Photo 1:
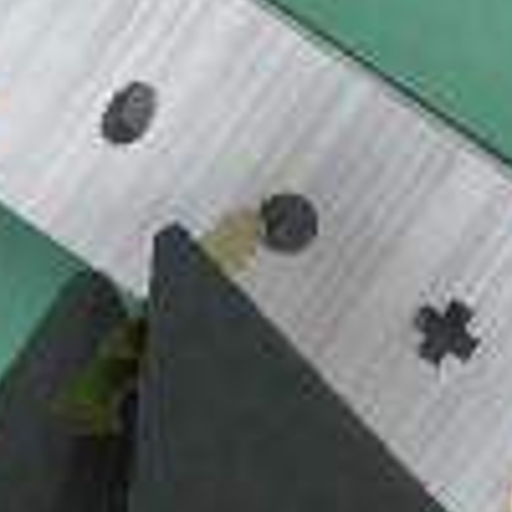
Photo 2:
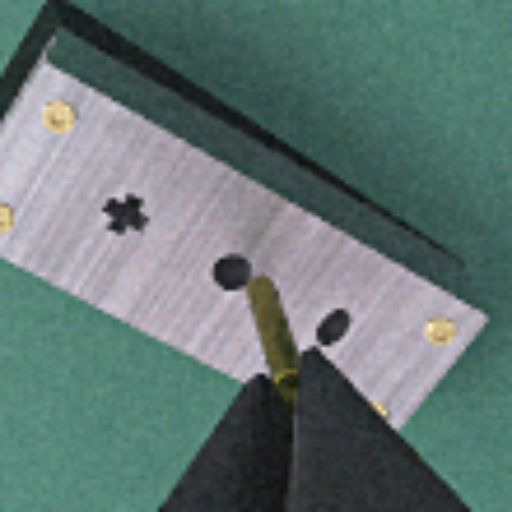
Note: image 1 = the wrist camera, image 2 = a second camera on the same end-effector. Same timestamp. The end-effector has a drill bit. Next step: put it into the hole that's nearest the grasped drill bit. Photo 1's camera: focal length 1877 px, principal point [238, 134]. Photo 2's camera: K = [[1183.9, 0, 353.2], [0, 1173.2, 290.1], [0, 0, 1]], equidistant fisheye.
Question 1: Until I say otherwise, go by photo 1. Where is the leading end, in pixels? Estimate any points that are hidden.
[242, 229]
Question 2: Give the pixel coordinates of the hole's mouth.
[286, 223]
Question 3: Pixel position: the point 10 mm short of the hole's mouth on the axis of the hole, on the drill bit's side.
[280, 238]
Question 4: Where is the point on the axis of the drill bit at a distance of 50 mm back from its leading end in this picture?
[127, 366]
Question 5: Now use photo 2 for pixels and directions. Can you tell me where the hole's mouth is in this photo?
[232, 272]
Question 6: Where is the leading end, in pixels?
[260, 288]
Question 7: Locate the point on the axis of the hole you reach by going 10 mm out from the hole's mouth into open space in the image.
[235, 305]
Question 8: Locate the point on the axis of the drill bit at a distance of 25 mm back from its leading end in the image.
[288, 373]
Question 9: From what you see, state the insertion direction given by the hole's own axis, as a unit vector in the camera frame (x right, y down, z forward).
[-0.13, -0.46, 0.88]
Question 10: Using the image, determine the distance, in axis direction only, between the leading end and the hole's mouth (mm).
5.0 mm
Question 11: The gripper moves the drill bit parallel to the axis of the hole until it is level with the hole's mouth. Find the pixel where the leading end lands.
[258, 272]
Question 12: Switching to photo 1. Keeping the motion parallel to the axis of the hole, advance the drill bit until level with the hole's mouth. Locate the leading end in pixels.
[246, 221]
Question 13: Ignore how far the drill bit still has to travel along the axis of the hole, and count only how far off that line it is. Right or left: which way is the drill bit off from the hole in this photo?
It's off to the left.
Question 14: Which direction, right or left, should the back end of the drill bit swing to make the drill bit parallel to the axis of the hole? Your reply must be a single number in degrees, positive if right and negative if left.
4.1
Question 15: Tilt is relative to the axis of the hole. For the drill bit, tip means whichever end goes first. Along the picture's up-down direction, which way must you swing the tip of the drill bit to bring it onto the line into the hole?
Downward
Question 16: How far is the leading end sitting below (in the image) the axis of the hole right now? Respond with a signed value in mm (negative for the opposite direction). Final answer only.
-0.1
